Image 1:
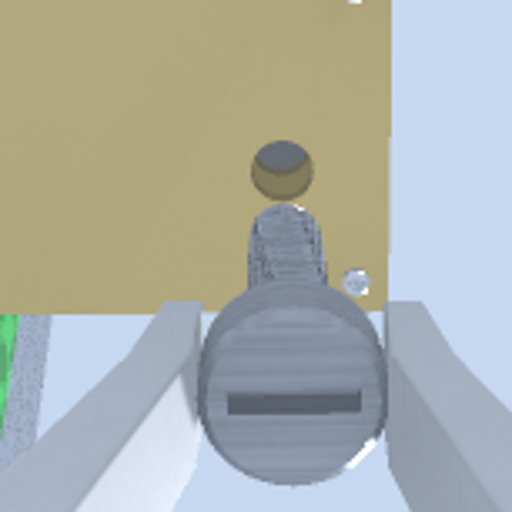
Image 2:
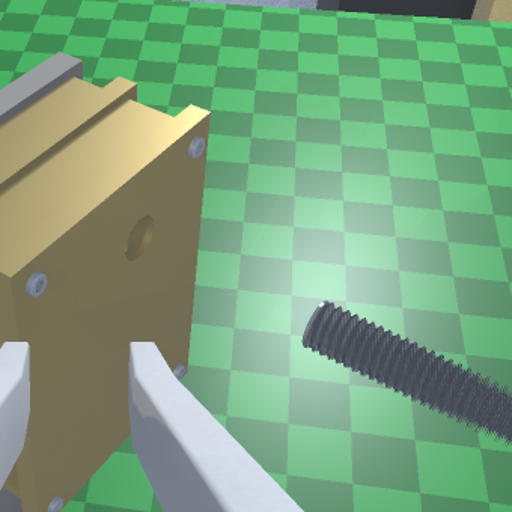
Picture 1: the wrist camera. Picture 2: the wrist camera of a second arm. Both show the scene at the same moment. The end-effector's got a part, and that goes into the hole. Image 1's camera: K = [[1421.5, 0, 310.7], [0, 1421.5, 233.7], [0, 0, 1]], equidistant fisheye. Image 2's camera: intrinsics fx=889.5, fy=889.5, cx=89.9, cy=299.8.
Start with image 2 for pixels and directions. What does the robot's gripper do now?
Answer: It's lined up and straight, so push it straight in.
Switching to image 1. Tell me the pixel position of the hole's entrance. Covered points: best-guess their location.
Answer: [282, 171]
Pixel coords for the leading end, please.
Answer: [285, 237]
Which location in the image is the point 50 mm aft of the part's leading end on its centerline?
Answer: [292, 370]
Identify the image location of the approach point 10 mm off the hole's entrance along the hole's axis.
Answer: [282, 185]
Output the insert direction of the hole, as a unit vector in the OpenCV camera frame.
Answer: [-0.03, -0.27, 0.96]
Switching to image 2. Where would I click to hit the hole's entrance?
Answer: [139, 238]
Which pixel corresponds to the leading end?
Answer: [314, 323]
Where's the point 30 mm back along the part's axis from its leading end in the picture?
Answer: [471, 399]
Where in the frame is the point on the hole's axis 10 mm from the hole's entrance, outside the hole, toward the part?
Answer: [180, 257]
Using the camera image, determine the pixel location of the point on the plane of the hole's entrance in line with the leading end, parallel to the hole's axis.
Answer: [140, 238]
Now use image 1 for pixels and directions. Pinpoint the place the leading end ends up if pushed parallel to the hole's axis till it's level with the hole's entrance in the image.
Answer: [282, 171]
